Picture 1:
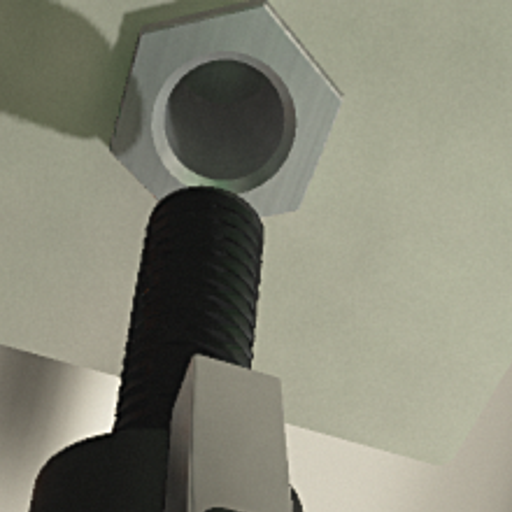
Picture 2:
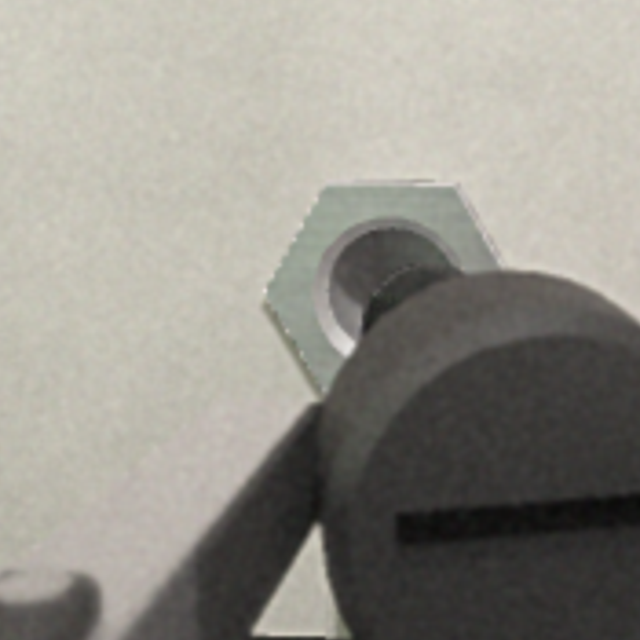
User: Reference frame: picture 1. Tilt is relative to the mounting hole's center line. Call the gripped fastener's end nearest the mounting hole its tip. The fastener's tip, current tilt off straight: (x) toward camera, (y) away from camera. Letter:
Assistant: x
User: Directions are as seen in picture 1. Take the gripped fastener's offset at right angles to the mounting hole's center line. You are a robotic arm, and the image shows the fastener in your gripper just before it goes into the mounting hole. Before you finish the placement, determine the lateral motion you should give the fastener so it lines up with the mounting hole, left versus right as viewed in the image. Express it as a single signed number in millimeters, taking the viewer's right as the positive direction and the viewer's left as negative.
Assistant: +2.4 mm
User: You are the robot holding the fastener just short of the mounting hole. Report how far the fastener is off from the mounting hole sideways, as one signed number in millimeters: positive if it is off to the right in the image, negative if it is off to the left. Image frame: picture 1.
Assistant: -2.4 mm
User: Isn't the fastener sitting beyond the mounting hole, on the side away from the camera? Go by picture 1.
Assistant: Yes
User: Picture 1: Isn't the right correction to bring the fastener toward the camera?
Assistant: Yes
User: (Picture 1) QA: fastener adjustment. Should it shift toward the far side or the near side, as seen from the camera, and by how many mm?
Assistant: Near side, 9.0 mm
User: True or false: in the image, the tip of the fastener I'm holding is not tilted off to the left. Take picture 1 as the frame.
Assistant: True
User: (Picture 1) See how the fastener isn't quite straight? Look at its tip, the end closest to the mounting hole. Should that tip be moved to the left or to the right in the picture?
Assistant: Left
